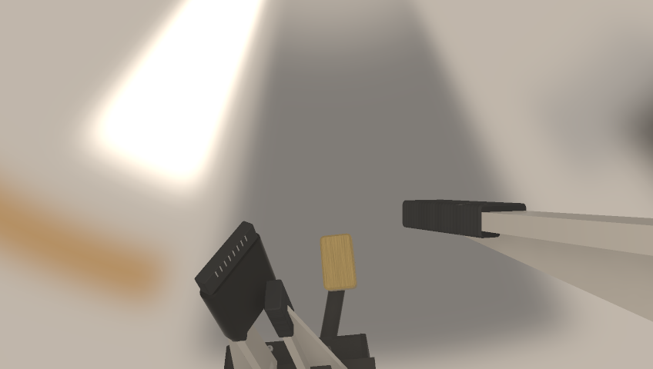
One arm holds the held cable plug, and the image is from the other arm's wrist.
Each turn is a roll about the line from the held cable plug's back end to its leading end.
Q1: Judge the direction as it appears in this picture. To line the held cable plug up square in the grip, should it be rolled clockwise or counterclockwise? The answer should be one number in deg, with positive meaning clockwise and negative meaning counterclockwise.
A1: -31

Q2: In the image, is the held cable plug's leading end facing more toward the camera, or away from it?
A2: toward

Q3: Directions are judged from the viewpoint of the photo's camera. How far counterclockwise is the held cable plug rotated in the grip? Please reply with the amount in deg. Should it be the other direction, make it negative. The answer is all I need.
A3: -31
